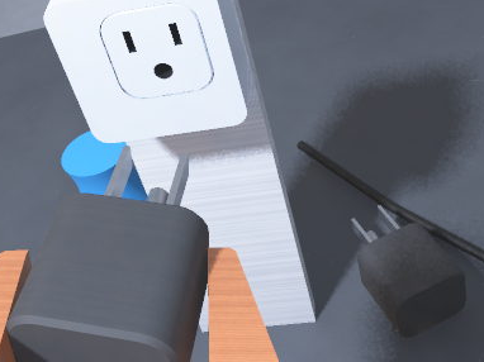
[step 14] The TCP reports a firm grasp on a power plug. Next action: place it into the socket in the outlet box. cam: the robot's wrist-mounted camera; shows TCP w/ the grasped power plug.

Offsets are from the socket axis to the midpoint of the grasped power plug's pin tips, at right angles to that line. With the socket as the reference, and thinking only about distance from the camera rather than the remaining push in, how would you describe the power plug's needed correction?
Closer to the camera
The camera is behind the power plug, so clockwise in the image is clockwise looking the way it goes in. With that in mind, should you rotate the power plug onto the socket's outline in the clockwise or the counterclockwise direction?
Rotate it in the counterclockwise direction.
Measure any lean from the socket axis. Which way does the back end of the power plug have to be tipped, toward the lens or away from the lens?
Toward the lens
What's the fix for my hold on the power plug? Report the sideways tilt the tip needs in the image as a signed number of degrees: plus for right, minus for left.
-7.0°
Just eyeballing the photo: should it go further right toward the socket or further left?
It should go further left.
